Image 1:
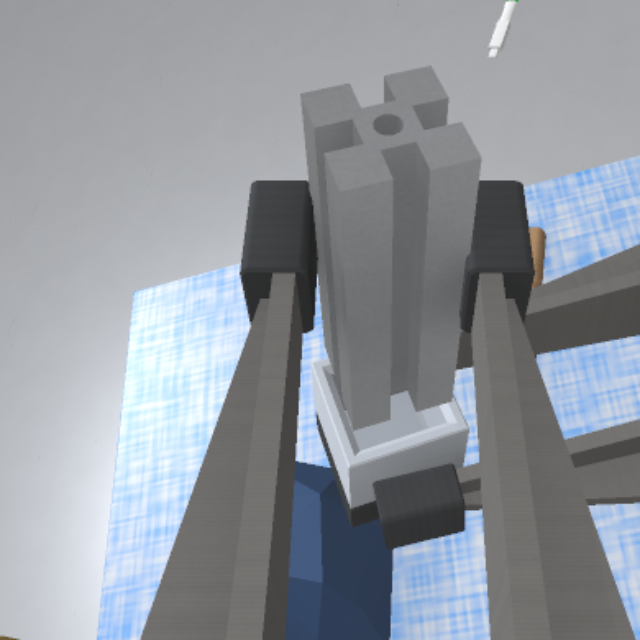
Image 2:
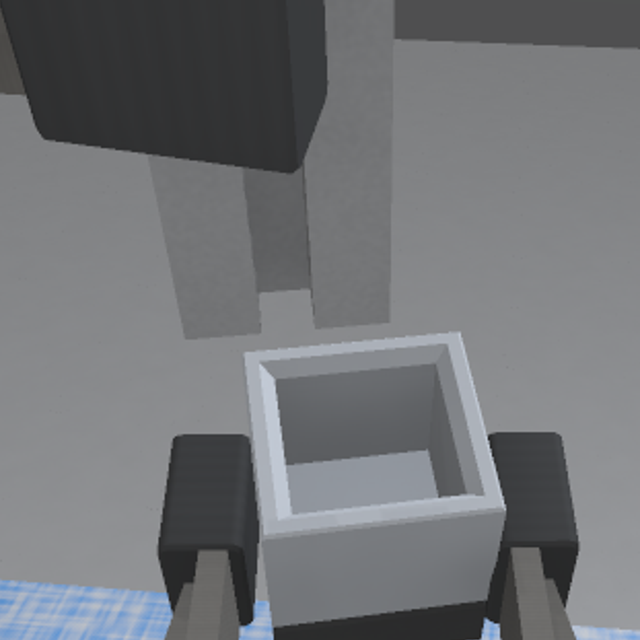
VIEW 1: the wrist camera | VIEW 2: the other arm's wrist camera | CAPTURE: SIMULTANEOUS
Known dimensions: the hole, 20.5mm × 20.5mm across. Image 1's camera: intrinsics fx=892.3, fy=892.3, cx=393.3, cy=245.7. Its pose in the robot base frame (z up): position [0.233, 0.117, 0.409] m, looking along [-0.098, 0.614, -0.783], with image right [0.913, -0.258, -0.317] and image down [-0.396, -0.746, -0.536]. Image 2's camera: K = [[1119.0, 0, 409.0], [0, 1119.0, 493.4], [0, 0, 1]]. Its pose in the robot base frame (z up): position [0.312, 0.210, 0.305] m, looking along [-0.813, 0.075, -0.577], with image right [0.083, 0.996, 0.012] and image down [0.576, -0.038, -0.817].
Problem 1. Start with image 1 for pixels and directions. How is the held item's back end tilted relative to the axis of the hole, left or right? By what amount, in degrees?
Left, 0.3°

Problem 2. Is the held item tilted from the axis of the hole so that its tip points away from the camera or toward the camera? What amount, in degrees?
Away, 1.0°

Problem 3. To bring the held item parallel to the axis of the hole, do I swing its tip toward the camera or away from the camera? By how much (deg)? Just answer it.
Toward, 1.0°

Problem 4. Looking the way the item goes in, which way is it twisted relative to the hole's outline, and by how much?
Clockwise, 1.6°

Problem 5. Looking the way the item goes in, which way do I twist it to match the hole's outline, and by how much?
Counterclockwise, 1.6°

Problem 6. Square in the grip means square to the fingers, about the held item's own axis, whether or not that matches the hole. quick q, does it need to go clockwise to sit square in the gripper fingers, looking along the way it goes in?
yes

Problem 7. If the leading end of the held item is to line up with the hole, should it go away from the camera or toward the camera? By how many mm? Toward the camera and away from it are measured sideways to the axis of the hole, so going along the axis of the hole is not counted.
Away, 9 mm

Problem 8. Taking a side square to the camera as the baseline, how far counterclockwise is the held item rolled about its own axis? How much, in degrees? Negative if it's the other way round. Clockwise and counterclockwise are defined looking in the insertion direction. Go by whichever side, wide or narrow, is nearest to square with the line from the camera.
18.5

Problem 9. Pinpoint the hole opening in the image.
[388, 394]

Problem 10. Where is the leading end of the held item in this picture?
[386, 372]

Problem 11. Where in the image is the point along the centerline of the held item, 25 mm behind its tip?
[387, 300]

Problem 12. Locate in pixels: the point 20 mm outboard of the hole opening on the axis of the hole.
[389, 345]

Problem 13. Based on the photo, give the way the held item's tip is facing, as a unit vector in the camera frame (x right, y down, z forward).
[-0.01, 0.62, 0.78]

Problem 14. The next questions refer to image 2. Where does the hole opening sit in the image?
[367, 426]

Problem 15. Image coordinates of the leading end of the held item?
[281, 260]

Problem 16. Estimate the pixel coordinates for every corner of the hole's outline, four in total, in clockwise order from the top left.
[273, 370], [436, 354], [468, 486], [291, 506]

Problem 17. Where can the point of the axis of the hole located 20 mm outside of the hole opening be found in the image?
[369, 308]

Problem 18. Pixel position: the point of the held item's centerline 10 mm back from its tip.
[273, 182]

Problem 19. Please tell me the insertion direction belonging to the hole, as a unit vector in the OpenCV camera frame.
[-0.04, 0.57, 0.82]

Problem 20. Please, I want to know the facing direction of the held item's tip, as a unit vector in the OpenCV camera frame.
[-0.02, 0.58, 0.82]

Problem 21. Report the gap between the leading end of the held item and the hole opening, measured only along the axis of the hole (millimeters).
24 mm

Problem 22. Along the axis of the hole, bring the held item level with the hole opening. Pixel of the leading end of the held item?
[292, 410]

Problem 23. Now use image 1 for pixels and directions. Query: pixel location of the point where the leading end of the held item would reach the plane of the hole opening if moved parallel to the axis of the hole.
[385, 431]
